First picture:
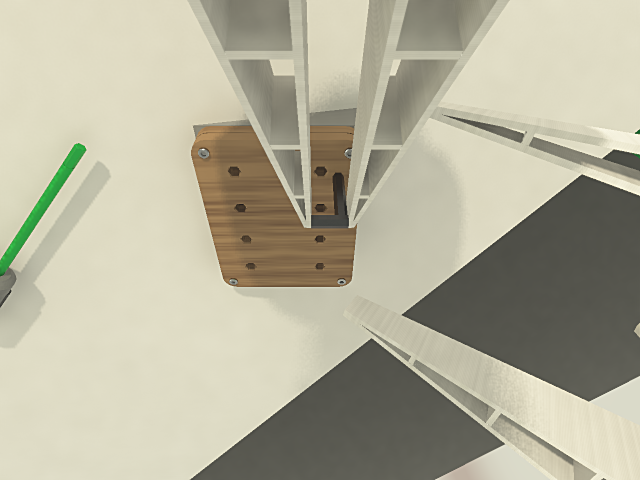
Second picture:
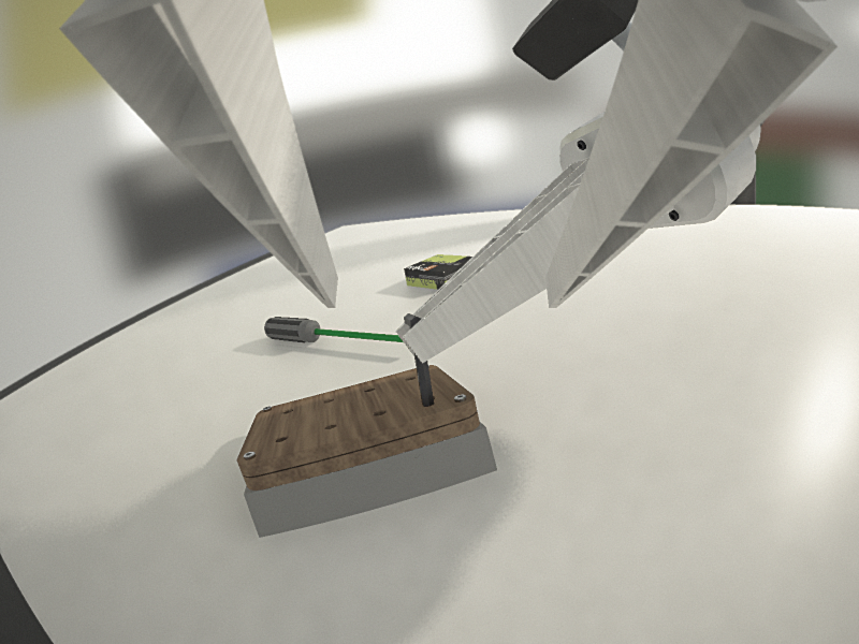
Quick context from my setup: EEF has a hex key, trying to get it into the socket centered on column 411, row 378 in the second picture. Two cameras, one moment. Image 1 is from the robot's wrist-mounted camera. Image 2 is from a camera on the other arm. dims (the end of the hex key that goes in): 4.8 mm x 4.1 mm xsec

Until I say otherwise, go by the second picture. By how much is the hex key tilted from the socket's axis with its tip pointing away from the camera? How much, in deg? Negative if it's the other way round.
-1
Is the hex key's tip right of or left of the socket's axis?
right
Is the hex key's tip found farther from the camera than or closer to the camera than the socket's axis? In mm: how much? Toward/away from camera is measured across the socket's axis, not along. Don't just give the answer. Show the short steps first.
The second picture: tip at (428, 404), socket at (411, 378)
The first picture: tip at (338, 176), socket at (234, 171)
Let g be the gap along the axis, d the offset away from the second picture's camera, and s the offset to the right in the second picture
s ≈ 4.3 mm
In the second picture it looks -11.1 mm out along the axis: 0.96 g + 0.26 d = -11.1
In the first picture it looks 41.2 mm across the axis (right is positive): -0.98 d - 0.21 s = 41.2
Solving: g = 0.1 mm, d = -43.0 mm
Answer: 43.0 mm closer
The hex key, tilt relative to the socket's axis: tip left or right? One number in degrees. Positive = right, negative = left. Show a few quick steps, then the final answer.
Tip at (428, 404)
30 mm back along its center line: (415, 325)
If it were straight, that would be at (409, 326)
The difference has a component of 6.2 px right
At about 2.81 px/mm, that's 6.2 / 2.81 = 2.2 mm
Its back end leans asin(2.2 / 30) = 4° that way, so its tip points left
Answer: -4
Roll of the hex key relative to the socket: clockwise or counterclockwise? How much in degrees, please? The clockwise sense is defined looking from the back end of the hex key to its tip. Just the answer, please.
0°
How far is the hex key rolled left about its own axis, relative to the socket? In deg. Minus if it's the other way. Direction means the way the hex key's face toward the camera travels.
0
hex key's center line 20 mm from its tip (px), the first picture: (340, 203)
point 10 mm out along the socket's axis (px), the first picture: (230, 186)
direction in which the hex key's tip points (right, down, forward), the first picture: [0.00, -0.64, 0.76]
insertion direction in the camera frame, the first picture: [0.00, -0.70, 0.72]
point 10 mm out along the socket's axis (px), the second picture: (406, 357)
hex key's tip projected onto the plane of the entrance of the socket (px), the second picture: (428, 405)
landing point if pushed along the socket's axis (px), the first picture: (338, 175)
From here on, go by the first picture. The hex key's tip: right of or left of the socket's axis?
right
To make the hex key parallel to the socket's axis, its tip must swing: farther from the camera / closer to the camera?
closer
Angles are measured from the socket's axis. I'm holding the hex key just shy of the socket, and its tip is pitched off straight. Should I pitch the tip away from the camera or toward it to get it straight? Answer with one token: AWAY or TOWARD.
TOWARD
